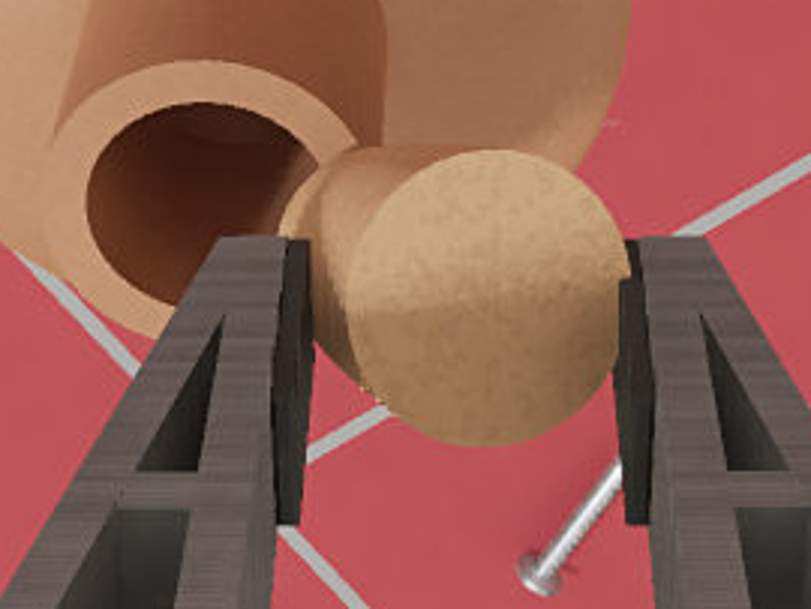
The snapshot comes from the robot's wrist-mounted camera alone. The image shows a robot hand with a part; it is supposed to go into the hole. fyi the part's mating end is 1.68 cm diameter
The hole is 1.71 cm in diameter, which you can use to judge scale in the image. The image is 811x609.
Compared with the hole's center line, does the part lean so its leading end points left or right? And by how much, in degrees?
14 degrees left
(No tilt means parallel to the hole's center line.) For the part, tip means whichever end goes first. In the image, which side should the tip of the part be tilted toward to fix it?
Right
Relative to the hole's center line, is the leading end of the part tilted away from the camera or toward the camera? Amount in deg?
27 degrees away
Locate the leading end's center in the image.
(380, 254)
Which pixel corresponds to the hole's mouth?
(209, 210)
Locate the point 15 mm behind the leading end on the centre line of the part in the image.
(445, 280)
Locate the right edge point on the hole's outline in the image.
(331, 223)
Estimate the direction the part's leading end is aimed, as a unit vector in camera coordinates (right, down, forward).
[-0.32, -0.09, 0.94]
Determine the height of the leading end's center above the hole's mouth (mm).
3.9
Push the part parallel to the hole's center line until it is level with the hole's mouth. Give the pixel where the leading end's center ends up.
(382, 224)
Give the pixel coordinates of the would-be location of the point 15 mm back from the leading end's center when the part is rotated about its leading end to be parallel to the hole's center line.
(374, 380)
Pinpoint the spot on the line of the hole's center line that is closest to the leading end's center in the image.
(204, 239)
